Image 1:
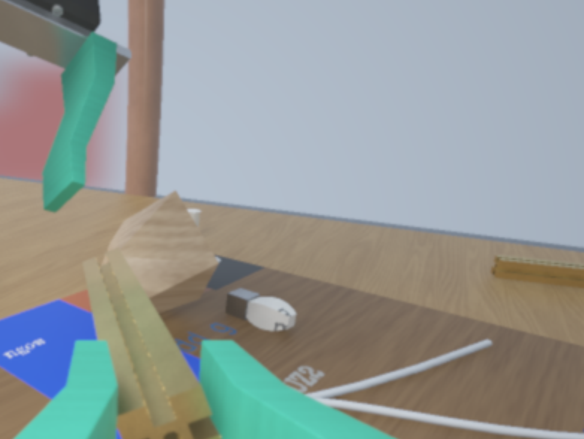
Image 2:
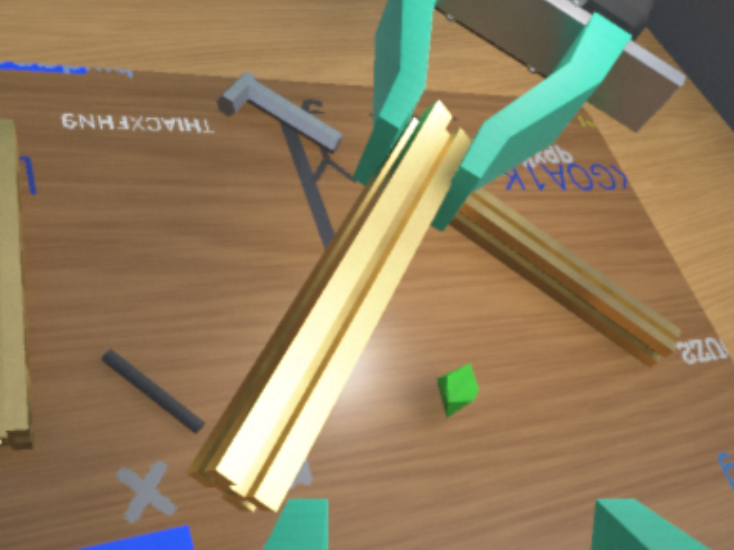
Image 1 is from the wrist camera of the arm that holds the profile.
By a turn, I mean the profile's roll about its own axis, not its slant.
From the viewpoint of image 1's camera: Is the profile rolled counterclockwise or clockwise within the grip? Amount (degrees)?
counterclockwise, 23°

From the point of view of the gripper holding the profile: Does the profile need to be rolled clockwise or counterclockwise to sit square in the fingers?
clockwise

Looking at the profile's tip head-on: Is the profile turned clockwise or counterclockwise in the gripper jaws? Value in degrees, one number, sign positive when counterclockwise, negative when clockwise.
-23
